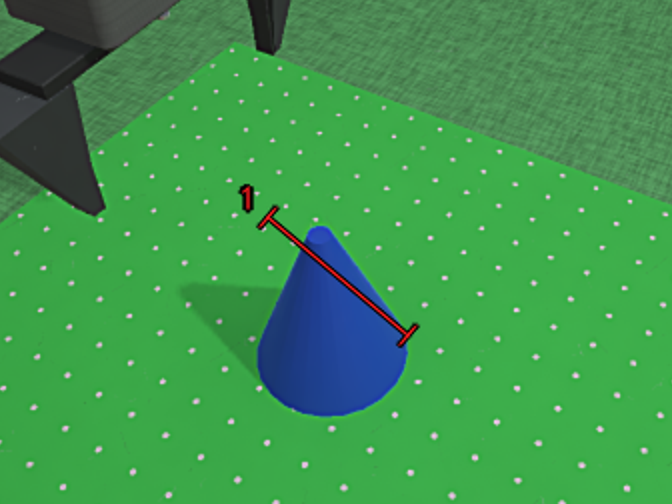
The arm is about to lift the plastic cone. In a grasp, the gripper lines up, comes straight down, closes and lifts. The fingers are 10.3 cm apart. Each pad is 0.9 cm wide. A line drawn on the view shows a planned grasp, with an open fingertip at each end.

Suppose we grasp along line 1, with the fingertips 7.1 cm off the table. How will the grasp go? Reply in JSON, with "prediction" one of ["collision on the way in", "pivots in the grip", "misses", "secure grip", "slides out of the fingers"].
{"prediction": "secure grip"}
